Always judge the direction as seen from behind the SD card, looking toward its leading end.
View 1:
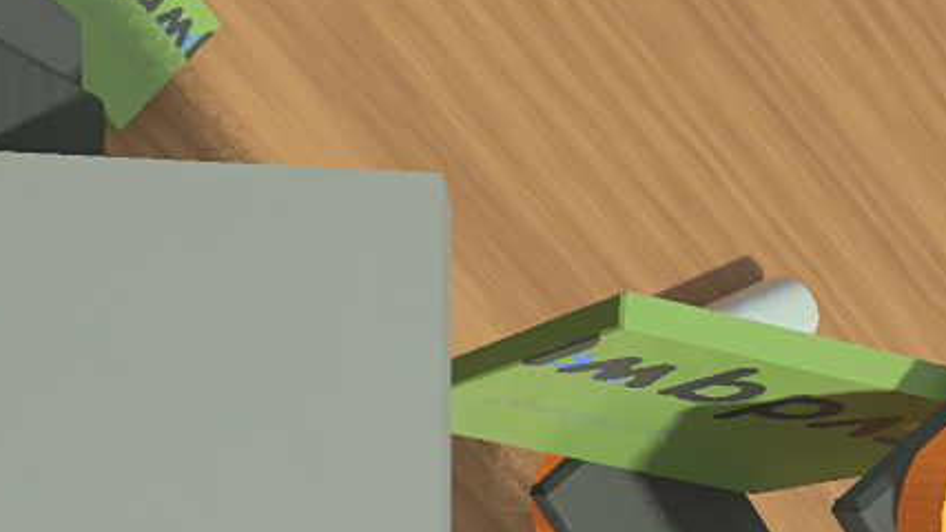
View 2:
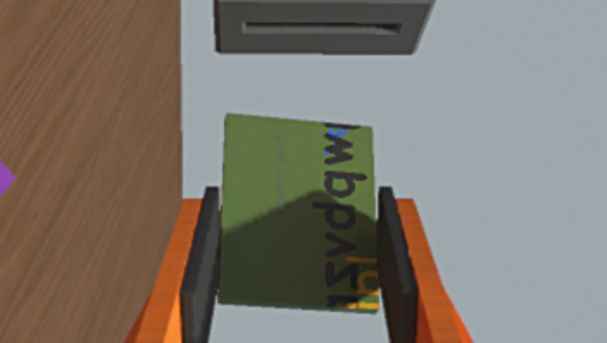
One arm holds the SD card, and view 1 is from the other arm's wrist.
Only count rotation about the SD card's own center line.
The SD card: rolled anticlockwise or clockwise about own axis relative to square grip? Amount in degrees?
10.1° clockwise
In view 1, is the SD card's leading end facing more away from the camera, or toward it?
Toward
